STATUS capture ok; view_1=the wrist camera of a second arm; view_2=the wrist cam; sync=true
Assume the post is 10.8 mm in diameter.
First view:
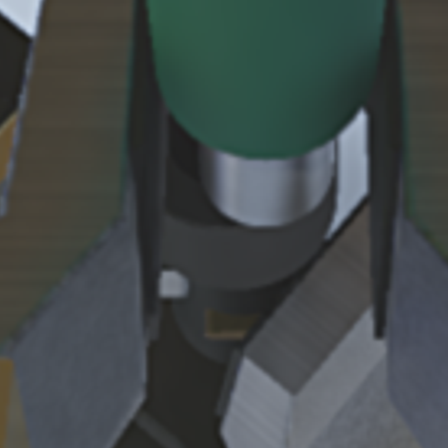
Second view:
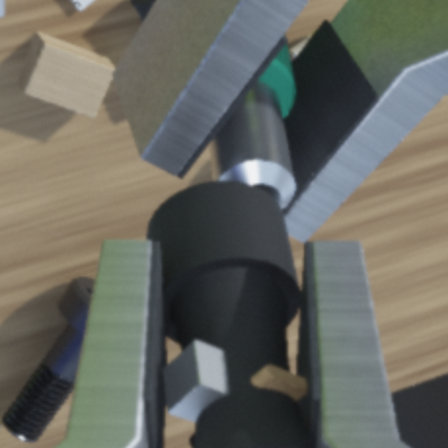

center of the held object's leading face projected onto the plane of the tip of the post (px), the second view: (214, 215)

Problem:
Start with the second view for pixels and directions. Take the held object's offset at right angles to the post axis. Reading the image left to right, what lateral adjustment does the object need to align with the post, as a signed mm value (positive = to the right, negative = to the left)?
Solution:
+5.8 mm

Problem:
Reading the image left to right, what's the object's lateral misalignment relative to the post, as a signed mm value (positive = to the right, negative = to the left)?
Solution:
-5.8 mm

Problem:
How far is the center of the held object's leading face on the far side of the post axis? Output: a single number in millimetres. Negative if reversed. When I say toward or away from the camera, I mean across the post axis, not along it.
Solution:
1.5

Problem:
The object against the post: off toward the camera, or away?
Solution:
away
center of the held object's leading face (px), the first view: (229, 127)
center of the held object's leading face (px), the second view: (215, 229)
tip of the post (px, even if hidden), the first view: (266, 172)
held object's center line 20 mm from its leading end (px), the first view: (238, 220)
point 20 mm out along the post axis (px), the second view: (273, 318)
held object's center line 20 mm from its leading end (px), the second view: (235, 348)
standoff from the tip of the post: 2.6 mm
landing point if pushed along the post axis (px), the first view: (228, 114)

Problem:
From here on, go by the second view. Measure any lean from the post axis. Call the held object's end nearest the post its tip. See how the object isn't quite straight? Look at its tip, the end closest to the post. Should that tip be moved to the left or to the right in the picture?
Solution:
Right

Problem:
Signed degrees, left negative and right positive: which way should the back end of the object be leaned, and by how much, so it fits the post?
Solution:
-2°
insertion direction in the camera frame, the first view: [0.00, -0.43, -0.90]
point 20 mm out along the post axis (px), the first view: (266, 258)
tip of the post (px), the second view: (256, 201)

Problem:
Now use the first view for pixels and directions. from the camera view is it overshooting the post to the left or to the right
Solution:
to the left
